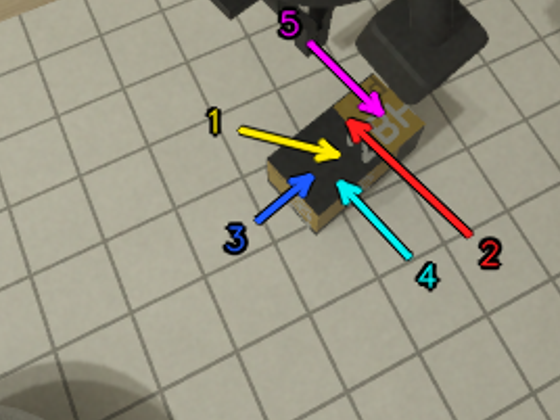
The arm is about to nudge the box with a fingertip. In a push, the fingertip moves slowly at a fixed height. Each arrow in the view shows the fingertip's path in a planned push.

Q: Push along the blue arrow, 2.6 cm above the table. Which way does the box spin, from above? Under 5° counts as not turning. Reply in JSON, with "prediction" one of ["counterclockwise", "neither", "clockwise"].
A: {"prediction": "neither"}
